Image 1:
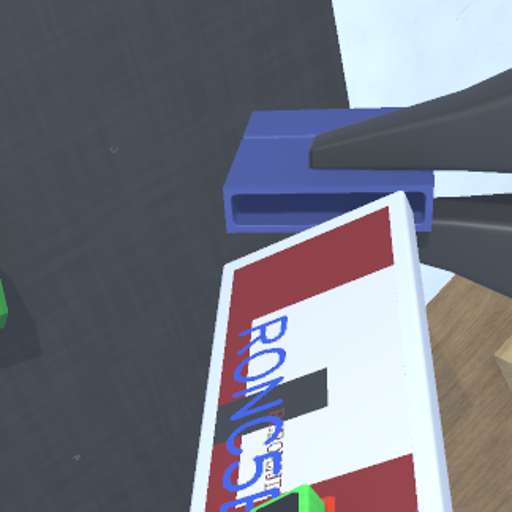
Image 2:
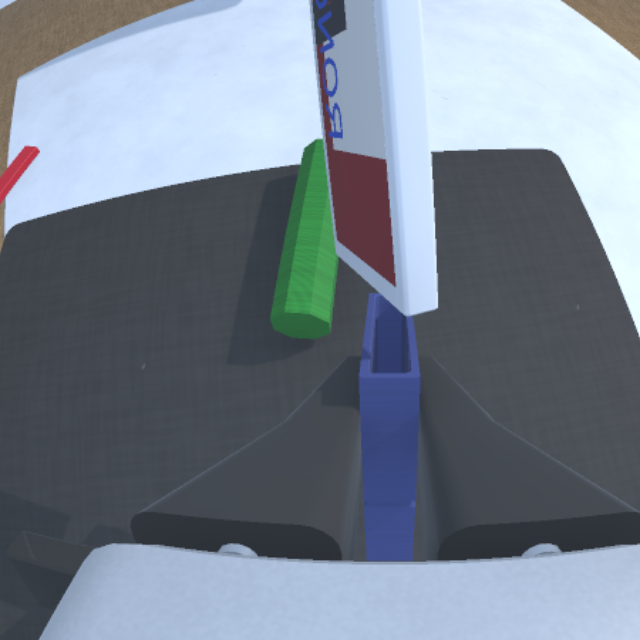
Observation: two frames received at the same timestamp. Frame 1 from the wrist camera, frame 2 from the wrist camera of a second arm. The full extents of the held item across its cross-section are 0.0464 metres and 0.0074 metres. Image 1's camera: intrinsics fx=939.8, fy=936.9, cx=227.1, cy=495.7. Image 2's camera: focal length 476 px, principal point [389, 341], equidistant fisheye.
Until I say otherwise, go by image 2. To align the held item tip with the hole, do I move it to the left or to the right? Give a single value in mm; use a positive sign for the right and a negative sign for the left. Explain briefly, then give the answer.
Tip at [378, 277], hole at [389, 326]
Gap along the axis ≈ 11.7 mm
Pushed straight in, it lands at [379, 323]
Its miss has a component of 10.3 px to the left
Scale that way ≈ 4.17 px/mm
Offset = 10.3 / 4.17 = 2.5 mm
Answer: 2.5

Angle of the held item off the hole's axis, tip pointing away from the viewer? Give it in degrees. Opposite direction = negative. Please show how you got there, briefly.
If it were straight, the held item would be seen about 74° from end-on
It's seen about 69° from end-on
Its back end leans 74 - 69 = 5° toward the viewer, so its tip points away from the viewer
Answer: 5

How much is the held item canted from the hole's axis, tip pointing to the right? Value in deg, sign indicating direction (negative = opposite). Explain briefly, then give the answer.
Tip at [378, 277]
50 mm back along its center line: [359, 57]
If it were straight, that would be at [378, 58]
The difference has a component of 18.1 px to the left
At about 4.75 px/mm, that's 18.1 / 4.75 = 3.8 mm
Its back end leans asin(3.8 / 50) = 4° that way, so its tip points to the right
Answer: 4

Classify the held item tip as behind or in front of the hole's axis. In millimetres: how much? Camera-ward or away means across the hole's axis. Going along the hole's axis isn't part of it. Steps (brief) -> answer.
Image 2: tip at [378, 277], hole at [389, 326]
Image 1: tip at [315, 240], hole at [326, 209]
Let g be the gap along the axis, d the offset away from image 2's camera, and s the offset to the right in image 2
s ≈ -2.5 mm
In image 2 it looks 11.5 mm out along the axis: 0.92 g + 0.38 d = 11.5
In image 1 it looks -1.4 mm across the axis (right is positive): -0.98 d - 0.2 s = -1.4
Solving: g = 11.7 mm, d = 1.9 mm
Answer: 1.9 mm behind

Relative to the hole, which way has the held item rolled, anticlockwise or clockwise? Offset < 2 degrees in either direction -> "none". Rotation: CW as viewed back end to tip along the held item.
anticlockwise
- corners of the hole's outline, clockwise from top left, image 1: [230, 195], [425, 192], [424, 224], [233, 225]
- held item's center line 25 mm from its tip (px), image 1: [314, 300]
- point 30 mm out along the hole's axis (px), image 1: [316, 268]
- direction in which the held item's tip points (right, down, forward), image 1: [0.07, -0.71, 0.70]
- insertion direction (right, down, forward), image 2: [0.00, 0.91, 0.41]
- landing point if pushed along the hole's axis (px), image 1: [319, 219]
